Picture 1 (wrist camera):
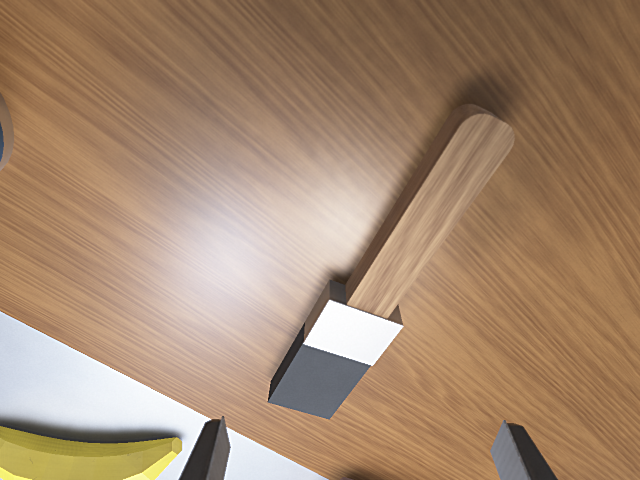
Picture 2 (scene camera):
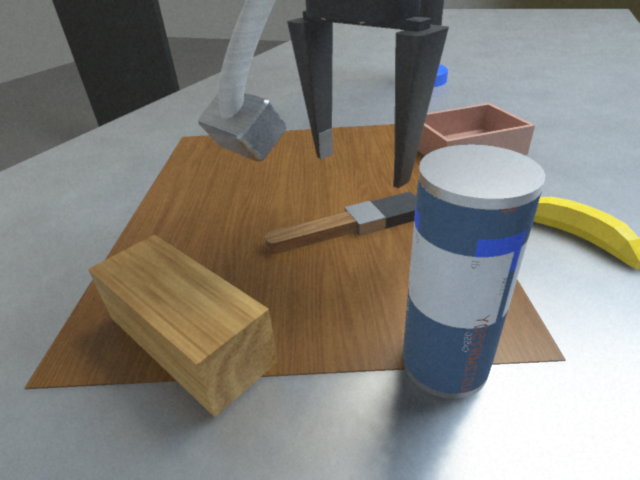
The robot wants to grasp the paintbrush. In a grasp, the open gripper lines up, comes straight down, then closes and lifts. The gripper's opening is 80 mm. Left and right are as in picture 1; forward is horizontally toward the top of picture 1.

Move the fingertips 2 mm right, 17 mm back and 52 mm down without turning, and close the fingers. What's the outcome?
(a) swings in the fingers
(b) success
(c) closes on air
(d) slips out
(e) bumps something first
b
